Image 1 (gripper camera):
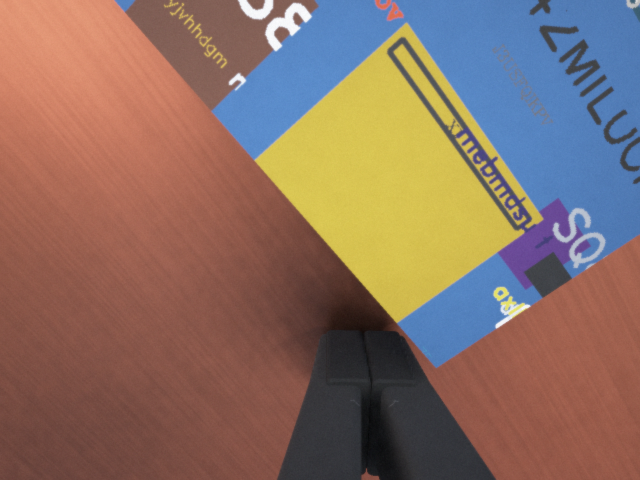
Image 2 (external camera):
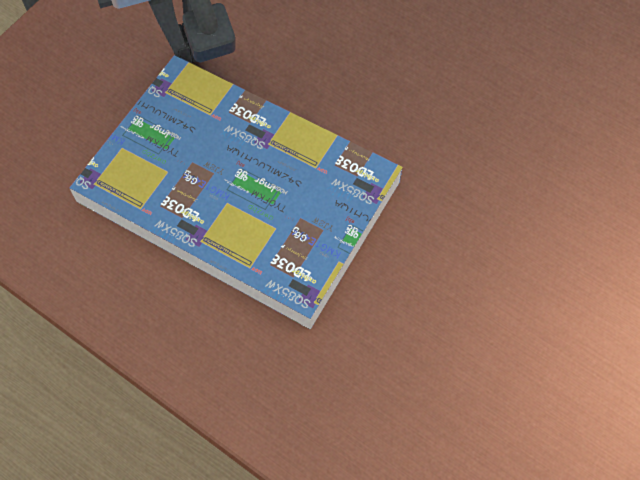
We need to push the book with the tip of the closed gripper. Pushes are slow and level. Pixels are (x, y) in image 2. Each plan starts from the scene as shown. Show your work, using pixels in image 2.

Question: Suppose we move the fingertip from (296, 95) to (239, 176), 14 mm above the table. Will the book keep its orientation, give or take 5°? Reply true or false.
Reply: Center of mass: (238, 184)
Looking along the push, its line passes 2 mm right of the center of mass.
That leaves almost no lever to turn it.
Answer: true

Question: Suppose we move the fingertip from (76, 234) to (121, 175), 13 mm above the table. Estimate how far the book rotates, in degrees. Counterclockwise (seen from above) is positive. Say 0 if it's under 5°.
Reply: Center of mass: (238, 184)
Looking along the push, its line passes 82 mm left of the center of mass.
Pushing on the left turns it clockwise.
Answer: -16

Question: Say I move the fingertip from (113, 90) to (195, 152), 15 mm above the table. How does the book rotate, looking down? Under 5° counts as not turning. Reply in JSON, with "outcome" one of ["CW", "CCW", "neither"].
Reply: Center of mass: (238, 184)
Looking along the push, its line passes 2 mm right of the center of mass.
That leaves almost no lever to turn it.
Answer: {"outcome": "neither"}
